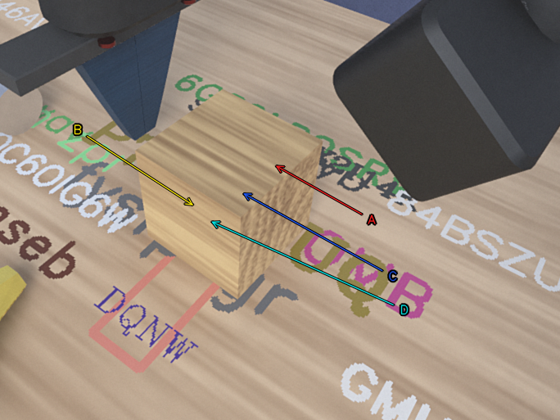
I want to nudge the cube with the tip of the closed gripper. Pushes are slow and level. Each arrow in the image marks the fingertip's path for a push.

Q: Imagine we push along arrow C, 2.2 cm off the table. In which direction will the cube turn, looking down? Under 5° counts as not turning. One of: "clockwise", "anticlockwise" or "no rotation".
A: no rotation
